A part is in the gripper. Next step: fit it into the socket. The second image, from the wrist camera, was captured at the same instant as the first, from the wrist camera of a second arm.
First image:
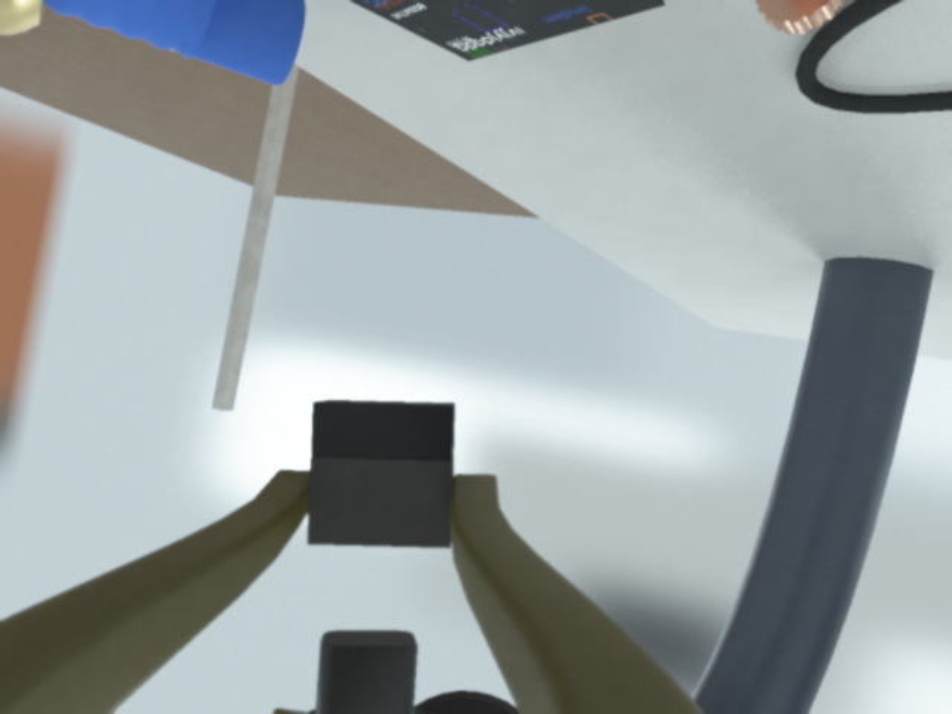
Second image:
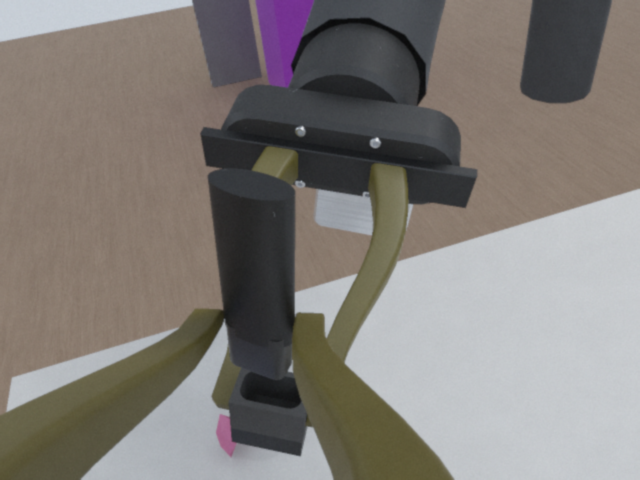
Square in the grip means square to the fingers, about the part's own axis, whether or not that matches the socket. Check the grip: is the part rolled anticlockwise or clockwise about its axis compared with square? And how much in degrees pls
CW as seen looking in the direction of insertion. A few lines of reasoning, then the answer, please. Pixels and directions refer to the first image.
Across its tip, its midline runs from (323, 637) to (414, 637)
Square in the fingers, that would run from (325, 632) to (414, 642)
So it's rolled about 21° clockwise
Answer: 21° clockwise

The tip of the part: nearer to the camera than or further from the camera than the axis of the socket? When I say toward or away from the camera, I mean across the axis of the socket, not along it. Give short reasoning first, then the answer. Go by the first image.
The first image: tip at (369, 637), socket at (383, 537)
The second image: tip at (261, 361), socket at (272, 389)
Let g be the gap along the axis, d the offset away from the first image's camera, and s the offset to the right in the first image
s ≈ -2.0 mm
In the first image it looks 17.7 mm out along the axis: 0.98 g - 0.2 d = 17.7
In the second image it looks 7.7 mm out along the axis: 0.56 g - 0.78 d - 0.29 s = 7.7
Solving: g = 19.0 mm, d = 4.5 mm
Answer: Further

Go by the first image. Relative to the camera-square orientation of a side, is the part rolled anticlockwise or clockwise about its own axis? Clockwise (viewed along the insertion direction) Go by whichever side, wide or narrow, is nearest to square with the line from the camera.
Clockwise

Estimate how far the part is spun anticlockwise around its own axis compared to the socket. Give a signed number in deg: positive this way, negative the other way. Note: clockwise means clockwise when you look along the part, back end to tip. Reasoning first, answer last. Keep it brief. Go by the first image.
Across its tip, its midline runs from (323, 637) to (414, 637)
Matched to the socket, that would run from (323, 634) to (415, 640)
So it's rolled about 11° clockwise
Answer: -11

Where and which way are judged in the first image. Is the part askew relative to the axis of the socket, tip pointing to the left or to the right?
Right

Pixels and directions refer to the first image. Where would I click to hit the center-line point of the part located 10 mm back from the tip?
(365, 693)

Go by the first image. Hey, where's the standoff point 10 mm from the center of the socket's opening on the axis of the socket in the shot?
(382, 594)

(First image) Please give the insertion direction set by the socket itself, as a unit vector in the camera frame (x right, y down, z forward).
[0.03, -1.00, 0.03]

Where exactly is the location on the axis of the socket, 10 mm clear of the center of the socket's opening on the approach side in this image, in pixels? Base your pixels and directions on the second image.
(272, 370)

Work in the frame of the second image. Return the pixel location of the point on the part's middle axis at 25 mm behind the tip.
(257, 300)

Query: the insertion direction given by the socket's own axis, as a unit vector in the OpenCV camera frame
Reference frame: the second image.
[-0.07, 0.76, 0.65]

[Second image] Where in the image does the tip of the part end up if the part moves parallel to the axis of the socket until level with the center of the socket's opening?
(261, 398)

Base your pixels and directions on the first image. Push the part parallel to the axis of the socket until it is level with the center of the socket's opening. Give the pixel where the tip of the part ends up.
(372, 532)

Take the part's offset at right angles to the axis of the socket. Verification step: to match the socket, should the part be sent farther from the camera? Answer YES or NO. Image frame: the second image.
YES
